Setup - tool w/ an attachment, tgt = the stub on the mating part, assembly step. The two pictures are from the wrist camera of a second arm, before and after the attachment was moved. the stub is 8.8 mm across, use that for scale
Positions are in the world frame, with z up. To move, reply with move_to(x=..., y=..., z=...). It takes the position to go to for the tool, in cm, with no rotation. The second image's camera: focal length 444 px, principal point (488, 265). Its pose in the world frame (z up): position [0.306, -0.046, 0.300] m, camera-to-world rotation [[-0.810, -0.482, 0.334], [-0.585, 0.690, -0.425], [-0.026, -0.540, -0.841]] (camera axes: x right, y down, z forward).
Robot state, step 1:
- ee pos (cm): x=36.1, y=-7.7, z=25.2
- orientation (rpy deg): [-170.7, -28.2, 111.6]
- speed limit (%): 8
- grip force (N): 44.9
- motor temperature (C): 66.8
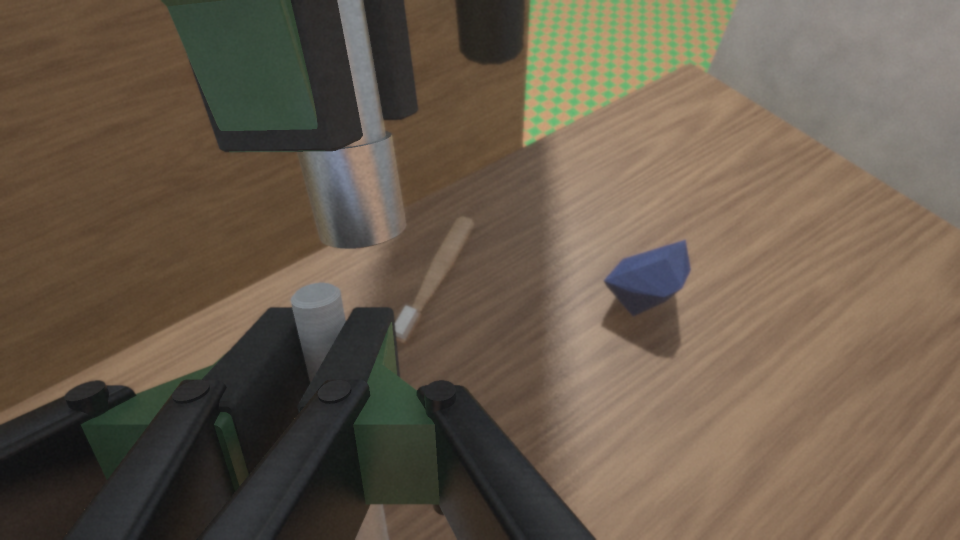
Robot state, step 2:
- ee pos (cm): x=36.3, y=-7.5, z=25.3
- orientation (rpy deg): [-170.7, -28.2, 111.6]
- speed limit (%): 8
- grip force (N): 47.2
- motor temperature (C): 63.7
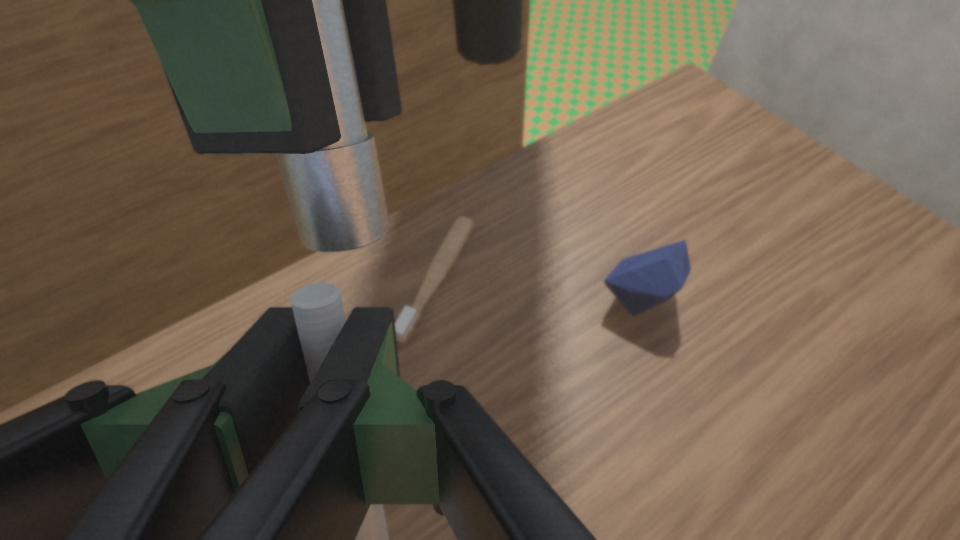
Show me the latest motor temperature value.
63.7 C
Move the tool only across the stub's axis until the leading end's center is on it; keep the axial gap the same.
move_to(x=36.7, y=-7.0, z=25.4)
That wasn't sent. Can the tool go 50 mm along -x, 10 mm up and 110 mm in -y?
move_to(x=31.3, y=-18.5, z=26.3)
